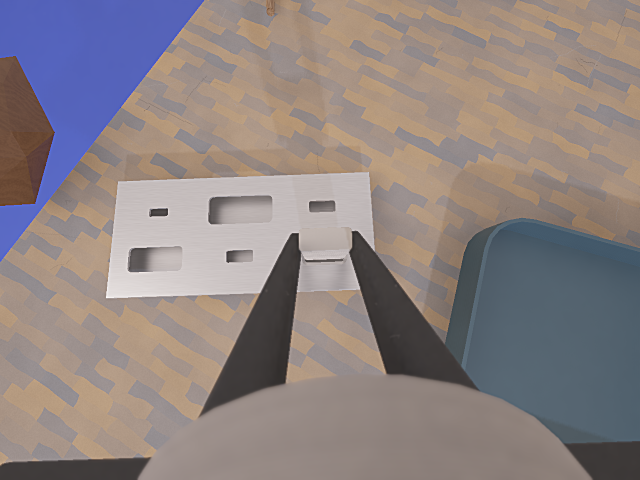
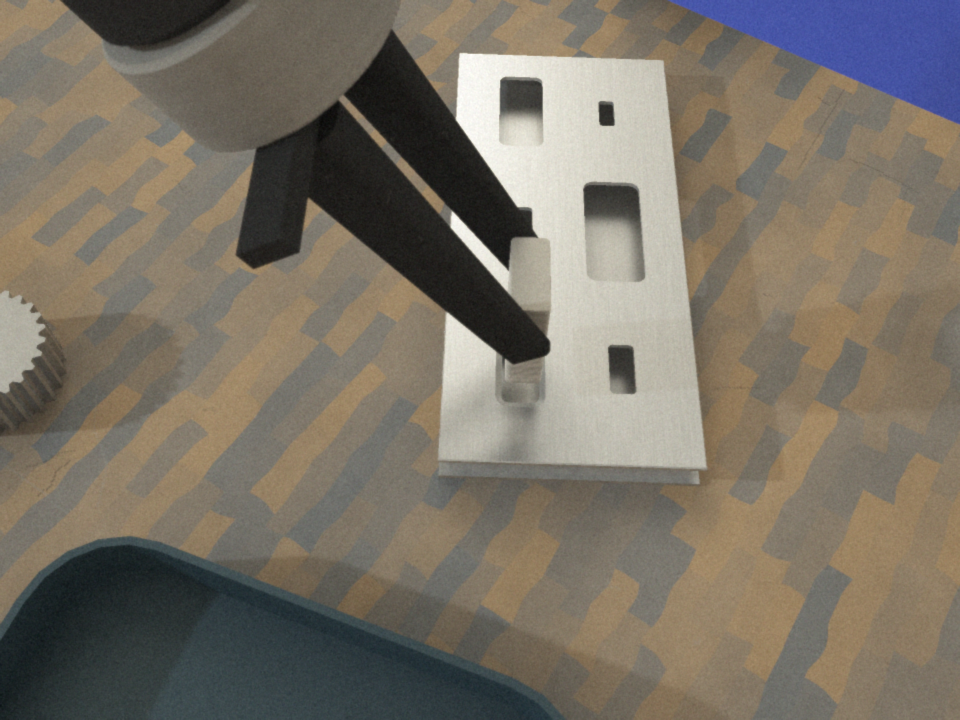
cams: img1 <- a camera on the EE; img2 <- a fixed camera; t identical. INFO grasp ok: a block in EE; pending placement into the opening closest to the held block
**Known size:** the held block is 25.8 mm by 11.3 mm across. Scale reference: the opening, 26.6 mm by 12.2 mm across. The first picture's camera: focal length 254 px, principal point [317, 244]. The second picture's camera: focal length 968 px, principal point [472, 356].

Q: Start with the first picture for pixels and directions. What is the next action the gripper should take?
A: It's lined up and straight, so push it straight in.
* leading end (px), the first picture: [324, 250]
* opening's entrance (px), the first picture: [324, 253]
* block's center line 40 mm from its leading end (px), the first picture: [325, 239]
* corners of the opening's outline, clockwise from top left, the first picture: [304, 245], [343, 243], [344, 261], [304, 262]
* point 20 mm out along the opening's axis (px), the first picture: [324, 248]
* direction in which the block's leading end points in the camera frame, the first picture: [0.01, 0.16, 0.99]
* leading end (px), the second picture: [523, 348]
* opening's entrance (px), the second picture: [520, 365]
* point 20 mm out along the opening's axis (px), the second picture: [524, 332]
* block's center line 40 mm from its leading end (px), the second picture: [530, 273]
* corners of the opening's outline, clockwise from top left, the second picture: [502, 330], [538, 332], [539, 402], [501, 400]
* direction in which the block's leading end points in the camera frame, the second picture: [-0.01, 0.52, 0.85]
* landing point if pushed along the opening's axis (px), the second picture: [520, 365]
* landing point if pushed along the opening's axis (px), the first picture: [324, 252]
